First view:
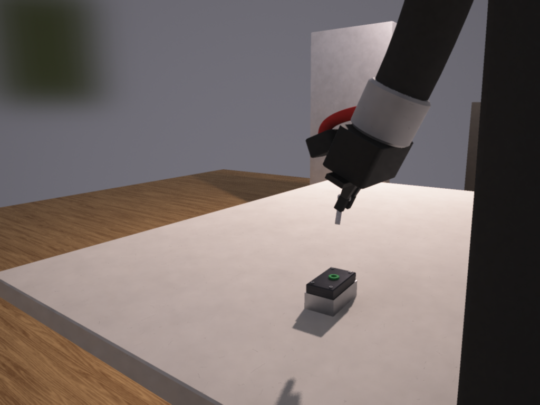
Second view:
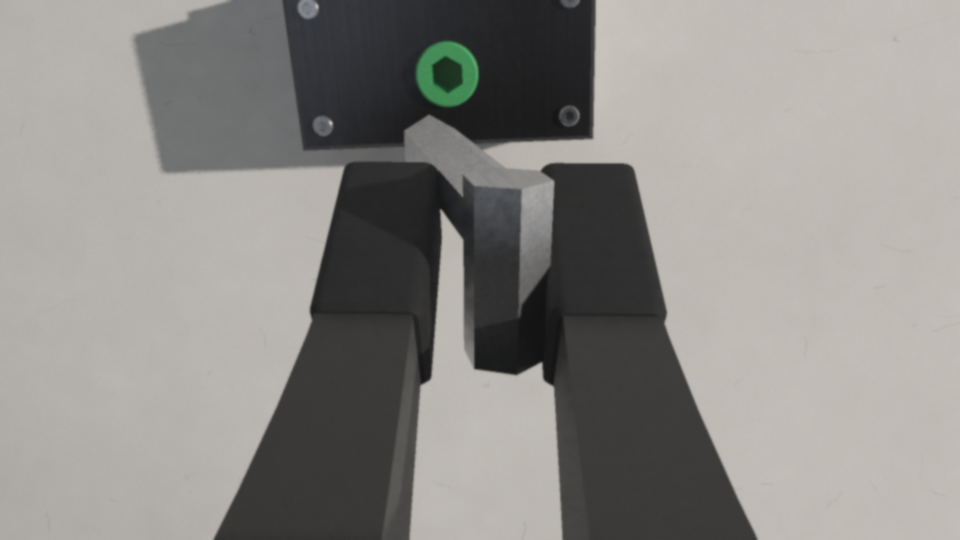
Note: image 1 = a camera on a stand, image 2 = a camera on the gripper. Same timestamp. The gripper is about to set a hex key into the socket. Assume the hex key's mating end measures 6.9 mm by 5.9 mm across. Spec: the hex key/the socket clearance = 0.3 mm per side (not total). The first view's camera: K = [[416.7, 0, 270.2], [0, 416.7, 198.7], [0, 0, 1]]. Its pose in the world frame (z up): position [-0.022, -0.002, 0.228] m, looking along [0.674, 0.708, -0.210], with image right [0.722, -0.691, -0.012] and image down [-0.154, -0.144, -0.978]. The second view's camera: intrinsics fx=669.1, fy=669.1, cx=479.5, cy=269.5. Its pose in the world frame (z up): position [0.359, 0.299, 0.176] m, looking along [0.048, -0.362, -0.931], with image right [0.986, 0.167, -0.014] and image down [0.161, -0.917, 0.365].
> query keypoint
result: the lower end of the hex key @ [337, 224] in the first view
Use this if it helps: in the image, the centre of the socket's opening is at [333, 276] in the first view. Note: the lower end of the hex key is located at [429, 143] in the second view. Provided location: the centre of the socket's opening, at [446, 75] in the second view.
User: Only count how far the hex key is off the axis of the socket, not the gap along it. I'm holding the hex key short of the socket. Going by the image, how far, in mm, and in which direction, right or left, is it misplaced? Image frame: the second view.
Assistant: 2 mm, right

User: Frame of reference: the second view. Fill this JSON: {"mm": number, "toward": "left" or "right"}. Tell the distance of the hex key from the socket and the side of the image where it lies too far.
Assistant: {"mm": 2, "toward": "right"}

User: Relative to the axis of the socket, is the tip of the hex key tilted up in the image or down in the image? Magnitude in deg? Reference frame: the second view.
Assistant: 0 degrees

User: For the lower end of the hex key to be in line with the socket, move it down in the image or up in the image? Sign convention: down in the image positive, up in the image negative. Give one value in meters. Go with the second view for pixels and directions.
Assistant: -0.002

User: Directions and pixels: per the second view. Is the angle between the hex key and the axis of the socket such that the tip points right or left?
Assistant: left

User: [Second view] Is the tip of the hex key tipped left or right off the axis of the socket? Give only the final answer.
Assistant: left
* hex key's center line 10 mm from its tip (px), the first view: [338, 215]
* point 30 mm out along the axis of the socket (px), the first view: [334, 252]
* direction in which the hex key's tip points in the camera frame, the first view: [-0.15, 0.99, 0.00]
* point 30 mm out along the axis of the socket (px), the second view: [435, 92]
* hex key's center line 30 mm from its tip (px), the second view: [499, 215]
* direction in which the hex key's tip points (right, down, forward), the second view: [-0.25, -0.35, 0.90]
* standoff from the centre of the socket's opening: 0.064 m
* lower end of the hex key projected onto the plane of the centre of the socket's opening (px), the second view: [455, 85]
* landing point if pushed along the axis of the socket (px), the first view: [336, 276]
